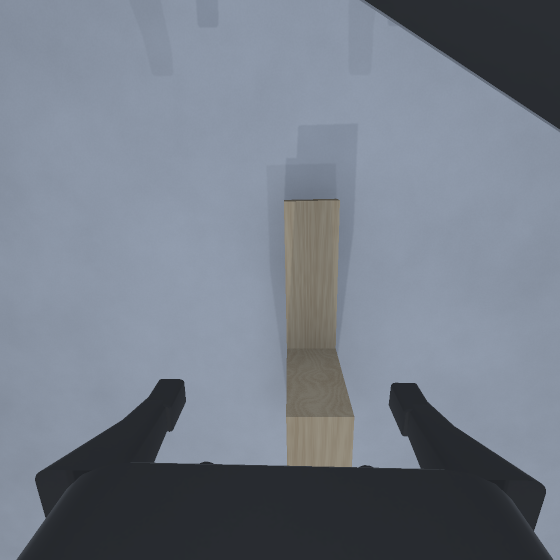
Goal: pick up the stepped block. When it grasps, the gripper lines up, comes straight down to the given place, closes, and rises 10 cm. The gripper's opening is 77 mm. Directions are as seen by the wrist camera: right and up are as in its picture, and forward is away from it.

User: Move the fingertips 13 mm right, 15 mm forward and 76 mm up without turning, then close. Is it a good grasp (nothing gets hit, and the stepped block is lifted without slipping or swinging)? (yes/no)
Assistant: no
